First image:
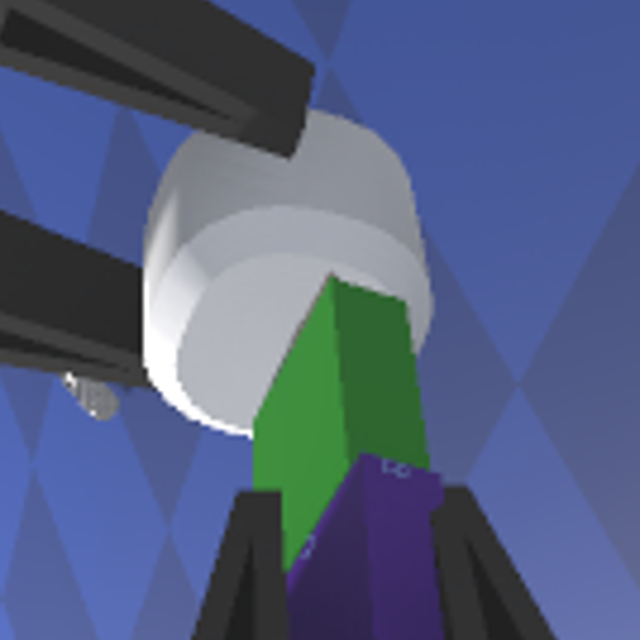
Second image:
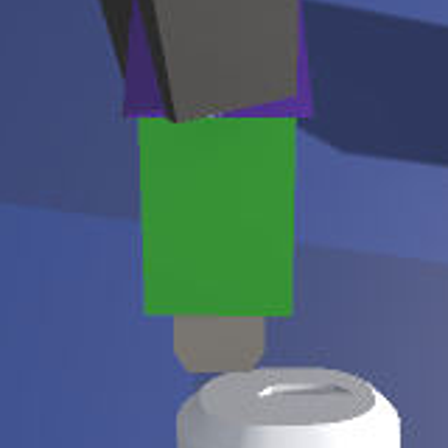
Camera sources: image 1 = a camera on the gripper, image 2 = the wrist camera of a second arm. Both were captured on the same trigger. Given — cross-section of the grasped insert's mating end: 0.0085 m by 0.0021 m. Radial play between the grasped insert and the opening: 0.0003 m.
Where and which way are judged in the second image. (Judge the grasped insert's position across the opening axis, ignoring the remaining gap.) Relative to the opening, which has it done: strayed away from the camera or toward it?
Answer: toward
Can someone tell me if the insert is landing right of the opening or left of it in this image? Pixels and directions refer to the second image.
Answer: It's landing left of it.
